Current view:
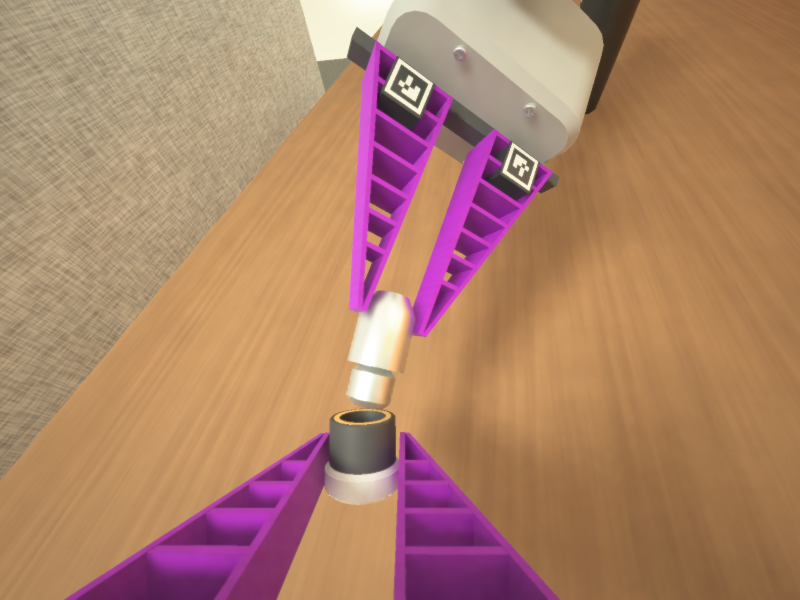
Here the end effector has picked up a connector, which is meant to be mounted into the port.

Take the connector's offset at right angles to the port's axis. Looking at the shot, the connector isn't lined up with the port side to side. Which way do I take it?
Left

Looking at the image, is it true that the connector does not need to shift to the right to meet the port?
Yes

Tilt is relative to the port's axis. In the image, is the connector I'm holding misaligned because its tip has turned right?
No

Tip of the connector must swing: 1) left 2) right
2

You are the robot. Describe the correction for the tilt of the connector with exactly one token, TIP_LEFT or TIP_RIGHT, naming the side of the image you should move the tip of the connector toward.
TIP_RIGHT

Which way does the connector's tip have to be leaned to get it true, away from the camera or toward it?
Away

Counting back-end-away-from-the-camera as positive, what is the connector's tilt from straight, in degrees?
6 degrees
